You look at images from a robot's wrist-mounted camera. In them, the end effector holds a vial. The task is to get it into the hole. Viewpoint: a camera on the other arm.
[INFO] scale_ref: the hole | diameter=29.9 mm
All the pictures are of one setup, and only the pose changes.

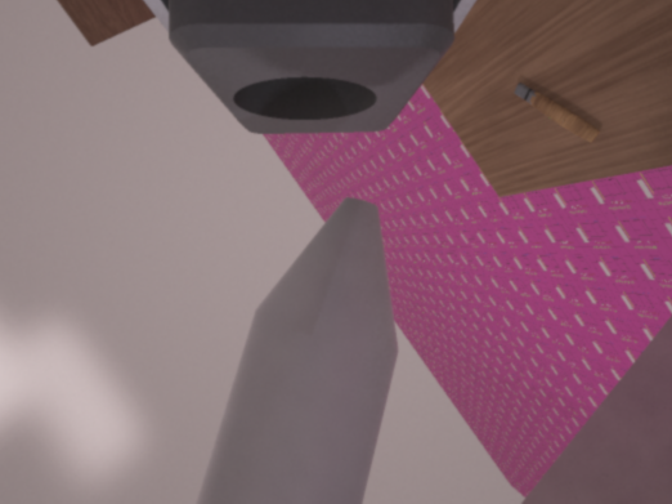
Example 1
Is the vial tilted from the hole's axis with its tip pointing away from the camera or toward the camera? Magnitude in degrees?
7 deg away
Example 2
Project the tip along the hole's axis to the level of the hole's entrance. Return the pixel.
[357, 99]

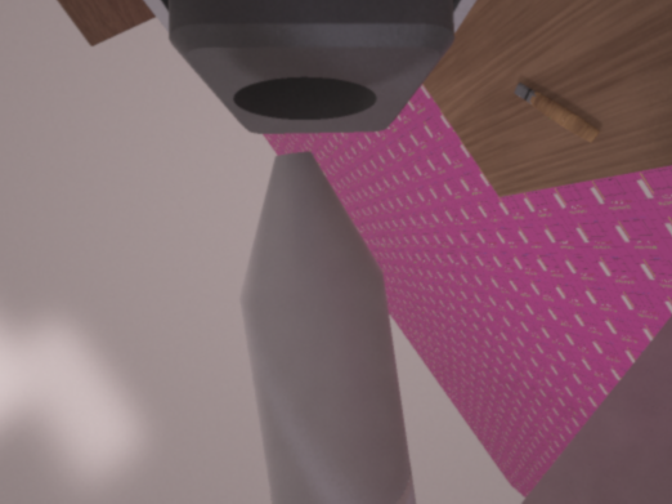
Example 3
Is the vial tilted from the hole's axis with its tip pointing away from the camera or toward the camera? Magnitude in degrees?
5 deg toward
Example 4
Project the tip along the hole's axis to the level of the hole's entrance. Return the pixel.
[291, 95]

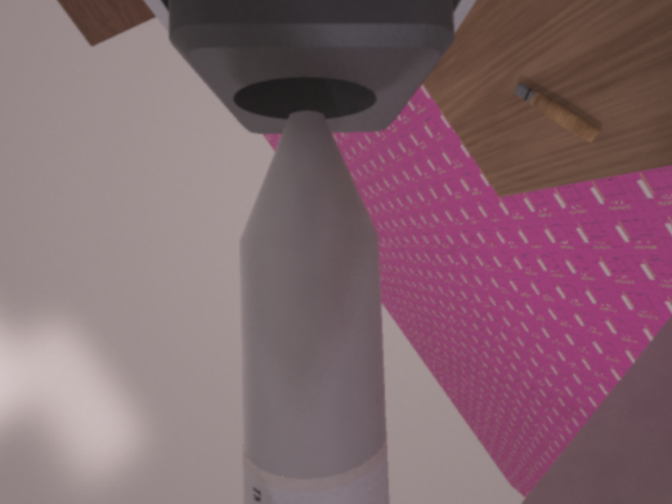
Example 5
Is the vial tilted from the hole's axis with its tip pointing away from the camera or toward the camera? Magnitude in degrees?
0 deg
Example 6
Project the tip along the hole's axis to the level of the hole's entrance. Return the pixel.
[306, 102]

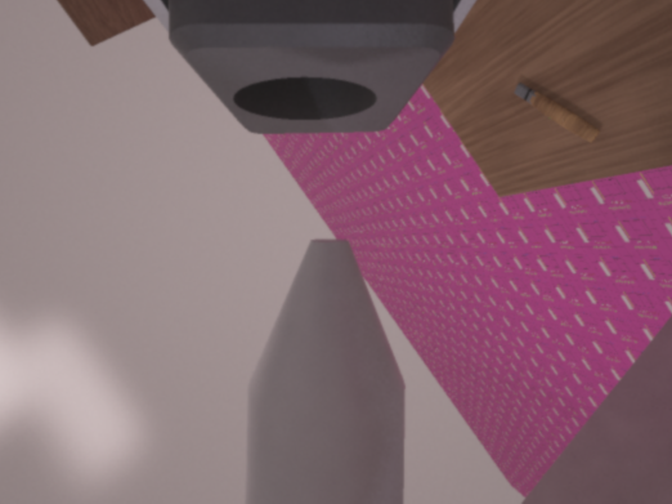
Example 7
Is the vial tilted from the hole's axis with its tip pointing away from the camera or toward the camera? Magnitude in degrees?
2 deg toward
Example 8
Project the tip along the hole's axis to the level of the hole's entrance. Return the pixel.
[325, 88]

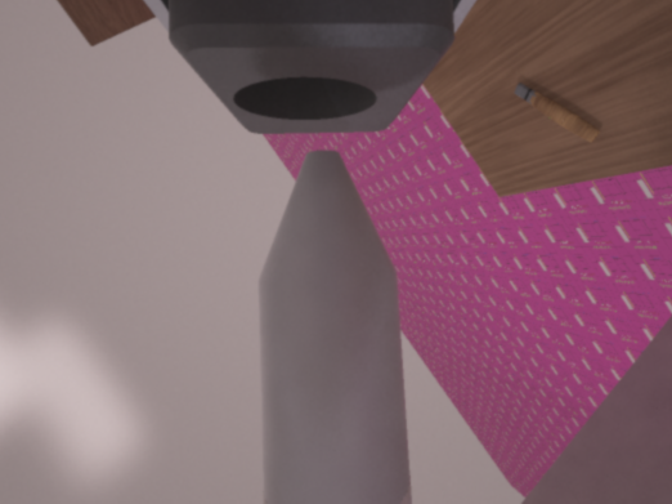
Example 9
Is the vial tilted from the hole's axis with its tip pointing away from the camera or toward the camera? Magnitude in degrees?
3 deg away
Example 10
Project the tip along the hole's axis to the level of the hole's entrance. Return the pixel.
[321, 104]

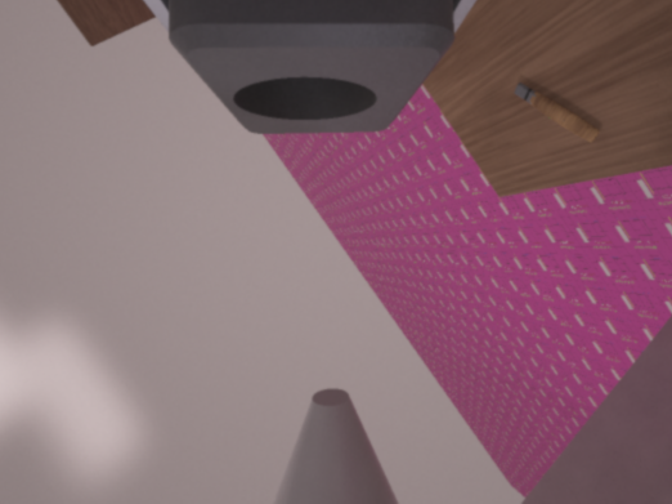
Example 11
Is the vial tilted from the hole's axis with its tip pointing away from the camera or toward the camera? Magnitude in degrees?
0 deg
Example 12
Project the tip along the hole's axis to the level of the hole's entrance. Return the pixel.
[321, 95]
